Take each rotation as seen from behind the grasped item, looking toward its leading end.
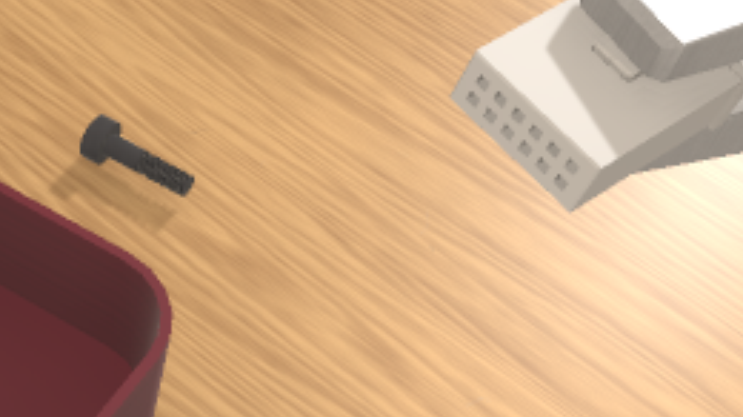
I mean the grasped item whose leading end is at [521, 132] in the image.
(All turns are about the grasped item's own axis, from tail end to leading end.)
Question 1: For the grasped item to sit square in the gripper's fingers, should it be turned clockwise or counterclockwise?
Clockwise
